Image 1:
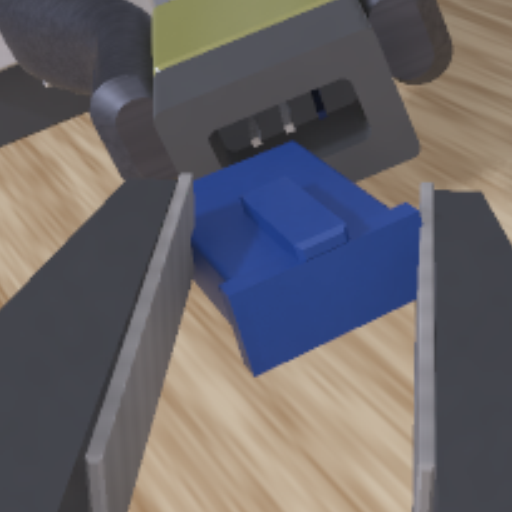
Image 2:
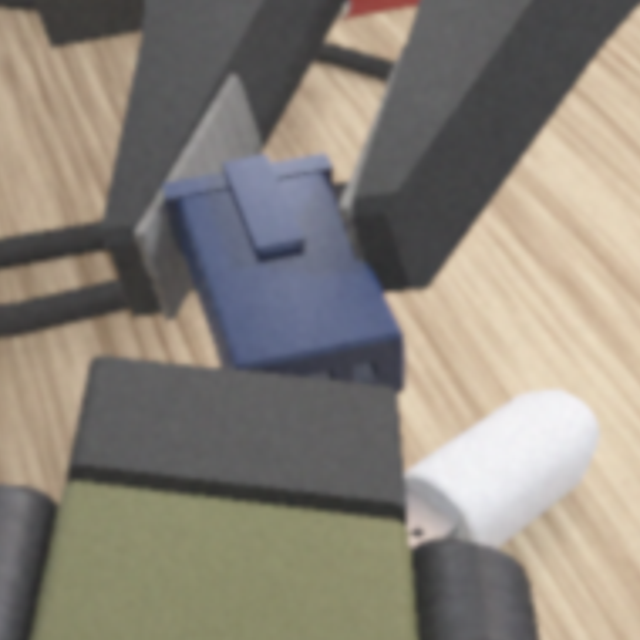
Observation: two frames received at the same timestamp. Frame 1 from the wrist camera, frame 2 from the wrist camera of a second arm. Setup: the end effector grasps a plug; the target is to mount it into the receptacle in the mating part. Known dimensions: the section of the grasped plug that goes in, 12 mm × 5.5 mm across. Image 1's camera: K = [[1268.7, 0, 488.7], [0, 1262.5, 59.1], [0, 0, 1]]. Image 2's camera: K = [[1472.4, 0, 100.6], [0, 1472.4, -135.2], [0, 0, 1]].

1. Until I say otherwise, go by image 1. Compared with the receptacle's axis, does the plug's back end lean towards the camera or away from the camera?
Towards
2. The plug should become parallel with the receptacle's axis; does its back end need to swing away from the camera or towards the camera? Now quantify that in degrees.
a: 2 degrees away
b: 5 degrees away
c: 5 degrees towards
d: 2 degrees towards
b
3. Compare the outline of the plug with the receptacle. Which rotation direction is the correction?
Counterclockwise
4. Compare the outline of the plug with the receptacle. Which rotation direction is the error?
Clockwise
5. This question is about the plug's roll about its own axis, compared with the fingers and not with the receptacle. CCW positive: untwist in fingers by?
-18°
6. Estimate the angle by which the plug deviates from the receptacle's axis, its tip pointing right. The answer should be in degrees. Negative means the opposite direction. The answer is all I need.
-16
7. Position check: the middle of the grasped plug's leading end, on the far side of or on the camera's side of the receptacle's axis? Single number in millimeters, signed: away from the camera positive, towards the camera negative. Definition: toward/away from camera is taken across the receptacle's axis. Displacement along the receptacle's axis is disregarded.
+1.0
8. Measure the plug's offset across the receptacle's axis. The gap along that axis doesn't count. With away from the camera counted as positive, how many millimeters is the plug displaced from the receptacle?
1.0 mm
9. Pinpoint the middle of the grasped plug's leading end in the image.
(234, 197)
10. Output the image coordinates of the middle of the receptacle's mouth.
(291, 135)
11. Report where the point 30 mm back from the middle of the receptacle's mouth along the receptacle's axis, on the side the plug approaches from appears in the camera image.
(341, 328)
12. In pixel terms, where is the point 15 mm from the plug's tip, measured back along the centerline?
(305, 261)
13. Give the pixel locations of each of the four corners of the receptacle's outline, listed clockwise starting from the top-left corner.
(205, 134), (348, 75), (374, 136), (234, 195)
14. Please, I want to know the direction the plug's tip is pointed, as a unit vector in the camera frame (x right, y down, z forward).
[-0.49, -0.20, 0.85]
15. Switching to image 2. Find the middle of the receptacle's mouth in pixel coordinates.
(236, 451)
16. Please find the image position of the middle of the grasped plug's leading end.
(322, 381)
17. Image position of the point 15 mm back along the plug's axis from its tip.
(265, 243)
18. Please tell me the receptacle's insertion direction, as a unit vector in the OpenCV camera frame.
[-0.13, 0.36, -0.92]
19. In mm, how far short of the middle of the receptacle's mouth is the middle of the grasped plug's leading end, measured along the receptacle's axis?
7.2 mm
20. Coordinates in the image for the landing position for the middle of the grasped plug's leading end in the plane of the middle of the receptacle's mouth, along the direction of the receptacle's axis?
(322, 459)
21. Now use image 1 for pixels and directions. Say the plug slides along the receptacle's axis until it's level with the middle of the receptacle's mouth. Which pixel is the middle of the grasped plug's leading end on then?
(229, 159)
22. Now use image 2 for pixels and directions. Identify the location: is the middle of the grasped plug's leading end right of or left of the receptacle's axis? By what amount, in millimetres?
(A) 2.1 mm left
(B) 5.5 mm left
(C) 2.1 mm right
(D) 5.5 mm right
D
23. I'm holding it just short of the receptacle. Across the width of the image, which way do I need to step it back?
To the left.
